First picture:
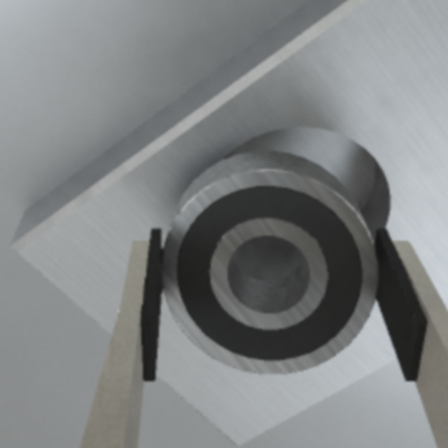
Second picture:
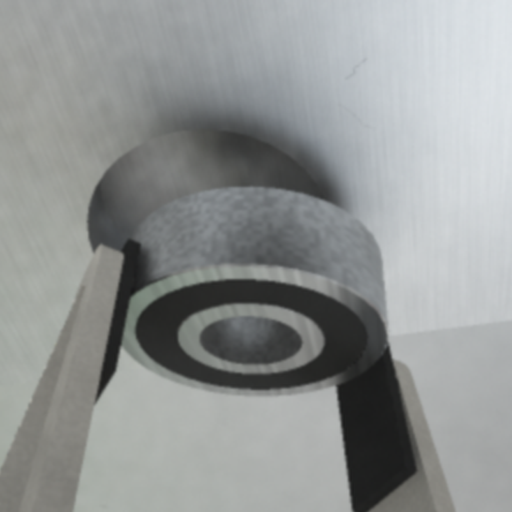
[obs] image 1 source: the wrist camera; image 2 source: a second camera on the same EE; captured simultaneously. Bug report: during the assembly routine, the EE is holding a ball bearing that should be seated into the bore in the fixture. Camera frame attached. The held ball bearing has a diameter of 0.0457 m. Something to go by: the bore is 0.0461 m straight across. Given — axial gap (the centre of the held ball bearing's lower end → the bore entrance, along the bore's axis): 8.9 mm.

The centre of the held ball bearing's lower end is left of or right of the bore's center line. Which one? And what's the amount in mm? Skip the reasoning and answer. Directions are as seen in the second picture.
right, 8 mm
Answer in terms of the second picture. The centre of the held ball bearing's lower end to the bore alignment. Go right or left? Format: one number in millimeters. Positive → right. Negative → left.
-8
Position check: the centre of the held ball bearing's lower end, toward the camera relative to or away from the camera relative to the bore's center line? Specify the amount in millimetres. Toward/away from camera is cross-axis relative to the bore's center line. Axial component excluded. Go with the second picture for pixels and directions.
0 mm
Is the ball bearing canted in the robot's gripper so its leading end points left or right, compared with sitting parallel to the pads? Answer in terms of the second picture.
left
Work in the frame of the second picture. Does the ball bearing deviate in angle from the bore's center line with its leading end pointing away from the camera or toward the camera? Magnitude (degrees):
toward, 15°
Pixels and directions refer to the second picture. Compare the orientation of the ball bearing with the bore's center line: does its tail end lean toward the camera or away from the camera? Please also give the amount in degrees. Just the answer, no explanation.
away, 15°
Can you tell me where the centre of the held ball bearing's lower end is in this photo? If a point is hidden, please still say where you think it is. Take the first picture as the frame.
(266, 245)
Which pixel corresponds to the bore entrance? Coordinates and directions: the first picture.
(295, 210)
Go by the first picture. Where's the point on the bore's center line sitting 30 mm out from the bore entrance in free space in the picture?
(316, 299)
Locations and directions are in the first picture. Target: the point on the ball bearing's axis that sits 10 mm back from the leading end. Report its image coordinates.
(267, 265)
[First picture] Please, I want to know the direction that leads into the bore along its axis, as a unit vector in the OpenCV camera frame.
[0.00, -0.38, 0.92]
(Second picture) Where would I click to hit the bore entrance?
(209, 236)
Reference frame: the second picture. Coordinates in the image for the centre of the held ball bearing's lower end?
(254, 269)
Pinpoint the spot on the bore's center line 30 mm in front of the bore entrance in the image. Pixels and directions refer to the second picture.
(200, 355)
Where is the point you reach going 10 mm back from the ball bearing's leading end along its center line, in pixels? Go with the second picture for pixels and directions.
(251, 318)
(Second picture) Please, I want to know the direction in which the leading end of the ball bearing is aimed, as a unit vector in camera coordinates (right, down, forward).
[0.04, -0.81, 0.58]
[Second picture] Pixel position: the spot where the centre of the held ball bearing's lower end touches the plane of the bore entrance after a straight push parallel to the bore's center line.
(253, 239)
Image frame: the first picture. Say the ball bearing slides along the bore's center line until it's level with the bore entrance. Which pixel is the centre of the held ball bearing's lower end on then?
(263, 222)
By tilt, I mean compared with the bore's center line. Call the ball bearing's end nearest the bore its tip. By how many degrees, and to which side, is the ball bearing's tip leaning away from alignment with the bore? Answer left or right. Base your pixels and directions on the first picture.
2 degrees, right
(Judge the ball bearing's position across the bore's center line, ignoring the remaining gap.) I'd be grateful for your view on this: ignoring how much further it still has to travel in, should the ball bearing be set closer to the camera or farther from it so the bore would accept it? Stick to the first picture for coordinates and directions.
closer
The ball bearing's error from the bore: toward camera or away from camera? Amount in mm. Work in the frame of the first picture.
Away from camera, 2 mm.
